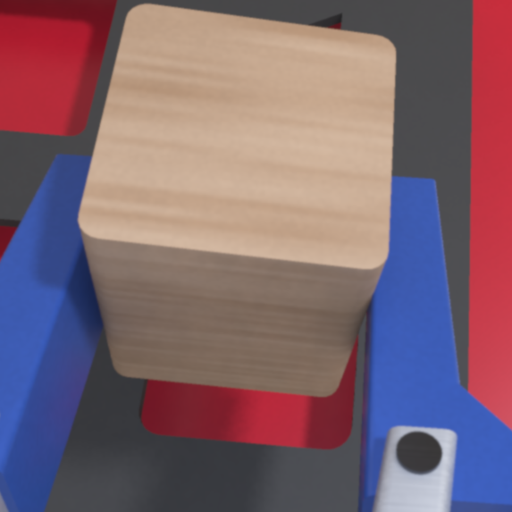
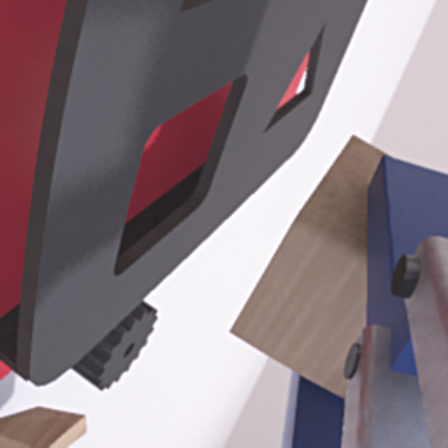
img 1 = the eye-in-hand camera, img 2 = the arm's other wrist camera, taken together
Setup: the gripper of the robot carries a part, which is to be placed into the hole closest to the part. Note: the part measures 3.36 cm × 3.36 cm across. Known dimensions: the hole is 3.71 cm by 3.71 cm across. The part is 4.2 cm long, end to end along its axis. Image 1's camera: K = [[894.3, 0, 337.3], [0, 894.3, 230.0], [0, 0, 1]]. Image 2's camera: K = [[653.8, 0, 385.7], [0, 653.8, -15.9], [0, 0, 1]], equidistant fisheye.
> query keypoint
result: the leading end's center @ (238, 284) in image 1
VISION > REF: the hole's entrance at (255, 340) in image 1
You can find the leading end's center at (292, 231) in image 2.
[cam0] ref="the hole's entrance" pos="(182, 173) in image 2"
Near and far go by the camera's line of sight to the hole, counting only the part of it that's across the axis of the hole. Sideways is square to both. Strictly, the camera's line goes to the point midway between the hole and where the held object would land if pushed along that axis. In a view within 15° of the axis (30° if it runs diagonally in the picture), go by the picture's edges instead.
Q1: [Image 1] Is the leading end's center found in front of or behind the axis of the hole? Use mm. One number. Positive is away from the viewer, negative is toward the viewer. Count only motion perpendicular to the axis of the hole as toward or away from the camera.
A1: 0
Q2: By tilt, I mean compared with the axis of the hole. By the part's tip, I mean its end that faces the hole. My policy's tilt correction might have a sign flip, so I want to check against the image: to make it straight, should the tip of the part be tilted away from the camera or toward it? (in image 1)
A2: The tip should be tilted away from the camera.
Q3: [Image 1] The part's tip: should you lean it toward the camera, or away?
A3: away
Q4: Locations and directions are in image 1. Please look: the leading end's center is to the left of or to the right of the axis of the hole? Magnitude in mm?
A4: left, 2 mm
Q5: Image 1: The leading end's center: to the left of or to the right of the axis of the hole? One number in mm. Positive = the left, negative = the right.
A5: 2
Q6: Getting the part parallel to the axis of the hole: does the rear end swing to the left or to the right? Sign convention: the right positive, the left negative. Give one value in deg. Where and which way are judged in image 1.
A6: -5.4
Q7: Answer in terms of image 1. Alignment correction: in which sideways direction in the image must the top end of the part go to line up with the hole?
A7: Left
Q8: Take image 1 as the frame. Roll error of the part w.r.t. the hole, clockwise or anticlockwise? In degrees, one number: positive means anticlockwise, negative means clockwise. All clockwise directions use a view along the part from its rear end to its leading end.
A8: 0.7
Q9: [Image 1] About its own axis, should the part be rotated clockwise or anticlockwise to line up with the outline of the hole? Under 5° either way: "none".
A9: none
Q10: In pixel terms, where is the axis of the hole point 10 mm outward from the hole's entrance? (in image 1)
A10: (253, 319)
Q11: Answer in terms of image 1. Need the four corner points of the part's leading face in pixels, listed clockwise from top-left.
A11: (148, 182), (350, 206), (338, 398), (109, 375)
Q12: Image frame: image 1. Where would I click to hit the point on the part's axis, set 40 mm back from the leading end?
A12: (249, 135)
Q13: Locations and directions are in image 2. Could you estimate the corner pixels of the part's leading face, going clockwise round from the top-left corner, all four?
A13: (355, 129), (290, 242), (225, 336), (295, 216)
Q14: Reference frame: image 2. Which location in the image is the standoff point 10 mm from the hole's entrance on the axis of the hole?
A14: (224, 199)
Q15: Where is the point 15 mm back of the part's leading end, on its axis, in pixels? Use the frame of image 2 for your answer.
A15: (361, 272)
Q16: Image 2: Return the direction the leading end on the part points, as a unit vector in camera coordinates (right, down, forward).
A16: [-0.86, -0.50, 0.11]
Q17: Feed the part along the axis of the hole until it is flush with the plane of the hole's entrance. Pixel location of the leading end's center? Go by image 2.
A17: (184, 166)
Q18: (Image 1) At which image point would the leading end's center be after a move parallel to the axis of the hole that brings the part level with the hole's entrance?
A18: (246, 339)
